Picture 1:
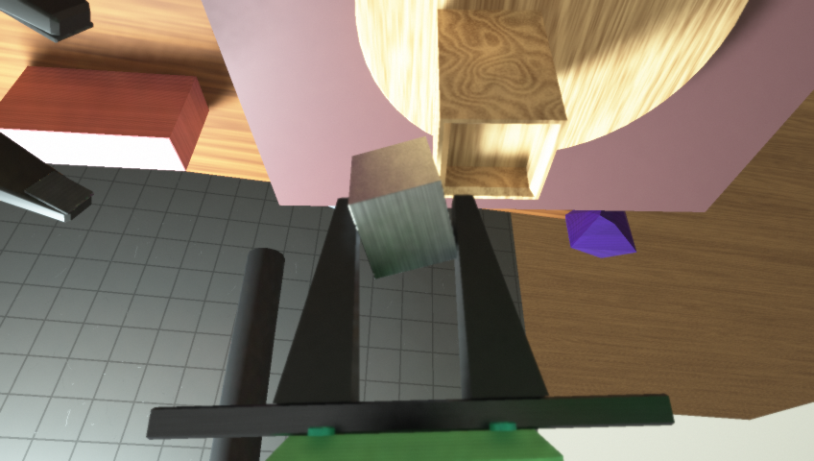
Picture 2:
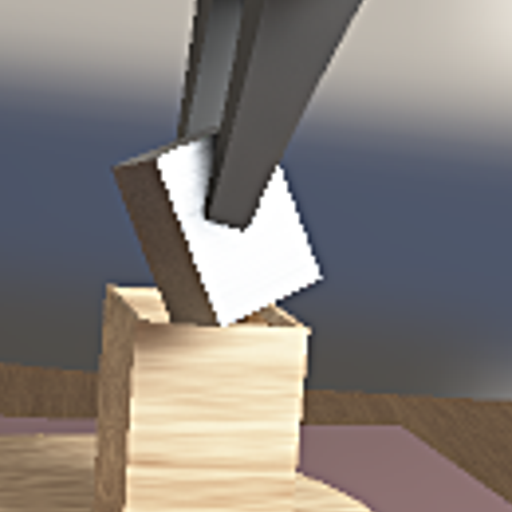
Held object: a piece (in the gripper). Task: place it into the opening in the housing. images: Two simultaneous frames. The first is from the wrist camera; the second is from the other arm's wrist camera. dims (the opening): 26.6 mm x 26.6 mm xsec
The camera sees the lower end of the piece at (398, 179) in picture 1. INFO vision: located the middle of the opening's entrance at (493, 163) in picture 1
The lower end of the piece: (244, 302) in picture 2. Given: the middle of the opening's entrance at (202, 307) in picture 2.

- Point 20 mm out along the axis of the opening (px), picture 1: (499, 219)
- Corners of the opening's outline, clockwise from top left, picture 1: (451, 128), (551, 129), (530, 192), (444, 191)
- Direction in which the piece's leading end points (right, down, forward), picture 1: [-0.08, -0.49, 0.87]
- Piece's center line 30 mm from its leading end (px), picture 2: (183, 142)
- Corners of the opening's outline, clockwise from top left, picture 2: (124, 289), (249, 297), (286, 324), (150, 317)
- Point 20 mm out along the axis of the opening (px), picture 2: (212, 205)
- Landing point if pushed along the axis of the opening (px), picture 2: (241, 338)
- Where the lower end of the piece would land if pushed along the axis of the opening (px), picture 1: (399, 162)
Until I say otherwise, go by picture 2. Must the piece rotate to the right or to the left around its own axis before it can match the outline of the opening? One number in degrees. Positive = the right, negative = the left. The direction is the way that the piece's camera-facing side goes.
-13
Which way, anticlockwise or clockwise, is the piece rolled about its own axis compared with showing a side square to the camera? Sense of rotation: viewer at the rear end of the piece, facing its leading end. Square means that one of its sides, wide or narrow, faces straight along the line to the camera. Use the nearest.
Anticlockwise
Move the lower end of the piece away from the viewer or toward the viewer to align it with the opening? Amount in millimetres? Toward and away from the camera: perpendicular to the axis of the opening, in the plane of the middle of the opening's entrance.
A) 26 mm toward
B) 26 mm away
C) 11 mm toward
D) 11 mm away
B
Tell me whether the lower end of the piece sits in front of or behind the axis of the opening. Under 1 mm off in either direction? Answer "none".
In front
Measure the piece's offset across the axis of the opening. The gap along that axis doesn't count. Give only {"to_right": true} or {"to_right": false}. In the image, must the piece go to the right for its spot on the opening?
{"to_right": false}
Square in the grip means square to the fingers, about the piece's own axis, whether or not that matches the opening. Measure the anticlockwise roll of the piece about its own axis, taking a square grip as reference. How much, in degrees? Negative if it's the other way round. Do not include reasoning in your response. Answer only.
+13
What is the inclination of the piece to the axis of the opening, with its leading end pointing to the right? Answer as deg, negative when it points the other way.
+27
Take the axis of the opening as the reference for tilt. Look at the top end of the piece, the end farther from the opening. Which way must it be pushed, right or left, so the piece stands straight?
Right
